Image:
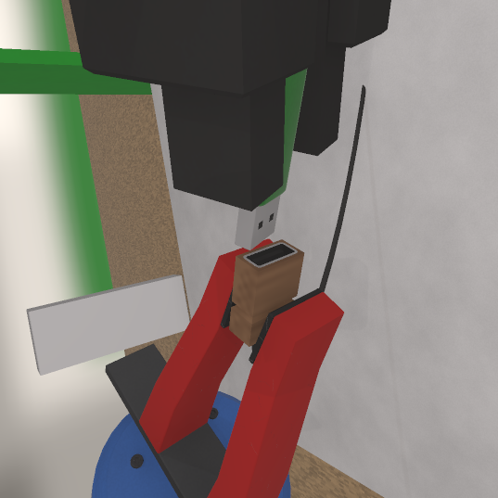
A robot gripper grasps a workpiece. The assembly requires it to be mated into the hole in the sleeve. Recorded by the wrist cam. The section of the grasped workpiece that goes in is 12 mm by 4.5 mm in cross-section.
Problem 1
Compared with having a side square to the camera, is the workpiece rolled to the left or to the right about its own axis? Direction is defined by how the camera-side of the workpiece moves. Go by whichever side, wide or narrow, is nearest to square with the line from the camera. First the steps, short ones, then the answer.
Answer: Across its tip, its midline runs from x=247, y=235 to x=262, y=241
Square to the camera, that would run from x=245, y=236 to x=264, y=239
So it's rolled about 27° to the left
Final answer: Left
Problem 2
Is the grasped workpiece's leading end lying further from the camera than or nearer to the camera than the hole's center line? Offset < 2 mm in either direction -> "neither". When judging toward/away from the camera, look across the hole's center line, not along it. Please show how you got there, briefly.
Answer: Tip at x=255, y=238, hole at x=271, y=254
Gap along the axis ≈ 2.0 mm
Pushed straight in, it lands at x=254, y=245
Its miss has a component of 6.9 px further from the camera
Scale that way ≈ 2.04 px/mm
Offset = 6.9 / 2.04 = 3.4 mm
Final answer: Further
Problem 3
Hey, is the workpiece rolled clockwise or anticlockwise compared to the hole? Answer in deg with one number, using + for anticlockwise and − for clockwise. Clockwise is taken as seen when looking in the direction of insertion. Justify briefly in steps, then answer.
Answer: Across its tip, its midline runs from x=247, y=235 to x=262, y=241
Matched to the hole, that would run from x=249, y=234 to x=261, y=242
So it's rolled about 18° anticlockwise
Final answer: 18
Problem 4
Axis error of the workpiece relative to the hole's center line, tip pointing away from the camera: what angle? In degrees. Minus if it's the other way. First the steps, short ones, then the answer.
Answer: If it were straight, the workpiece would be seen about 62° from end-on
It's seen about 60° from end-on
Its back end leans 62 - 60 = 2° nearer to the camera, so its tip points further from the camera
Final answer: 2
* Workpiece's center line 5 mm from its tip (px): x=257, y=220
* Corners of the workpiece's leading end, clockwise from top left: x=233, y=244, x=259, y=226, x=274, y=232, x=250, y=251
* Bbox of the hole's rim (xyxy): [245, 243, 295, 266]
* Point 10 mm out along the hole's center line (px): x=275, y=217
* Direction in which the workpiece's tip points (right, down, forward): [-0.14, 0.87, 0.47]
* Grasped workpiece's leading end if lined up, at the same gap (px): x=271, y=247
